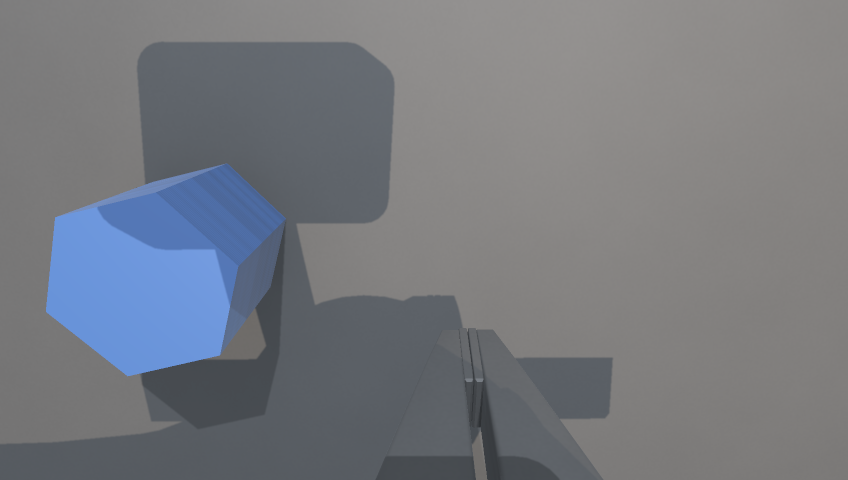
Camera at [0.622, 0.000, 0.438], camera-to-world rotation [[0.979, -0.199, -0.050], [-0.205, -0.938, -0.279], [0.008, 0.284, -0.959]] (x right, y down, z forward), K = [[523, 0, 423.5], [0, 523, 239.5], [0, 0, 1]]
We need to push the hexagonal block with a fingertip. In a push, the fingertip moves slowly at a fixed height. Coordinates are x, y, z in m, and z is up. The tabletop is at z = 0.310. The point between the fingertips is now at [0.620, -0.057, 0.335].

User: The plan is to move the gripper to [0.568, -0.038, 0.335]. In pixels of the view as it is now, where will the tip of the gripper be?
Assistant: [208, 319]

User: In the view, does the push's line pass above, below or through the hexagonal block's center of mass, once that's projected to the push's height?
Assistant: Below it

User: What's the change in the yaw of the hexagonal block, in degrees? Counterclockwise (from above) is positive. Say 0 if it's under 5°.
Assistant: -23

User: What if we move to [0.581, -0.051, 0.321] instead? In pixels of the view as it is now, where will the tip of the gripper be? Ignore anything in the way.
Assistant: [299, 332]
